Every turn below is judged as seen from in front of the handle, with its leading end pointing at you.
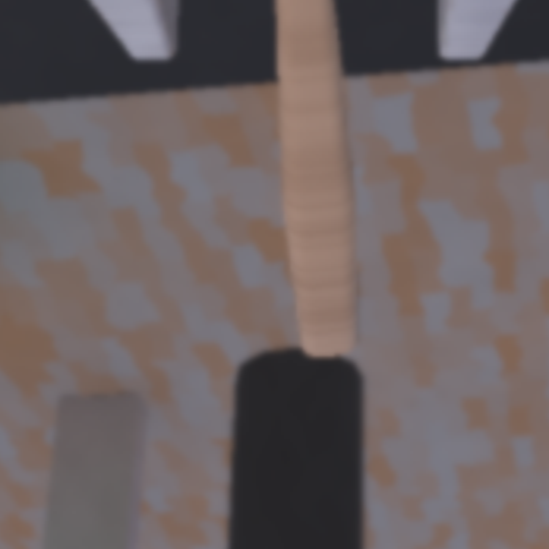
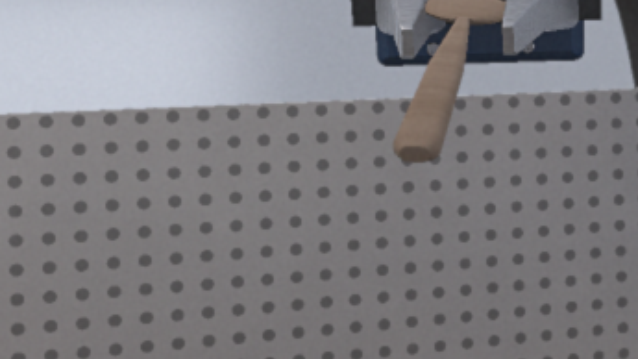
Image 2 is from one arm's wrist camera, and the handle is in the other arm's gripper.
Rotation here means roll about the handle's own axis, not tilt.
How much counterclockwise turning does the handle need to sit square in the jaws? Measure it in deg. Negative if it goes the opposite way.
6
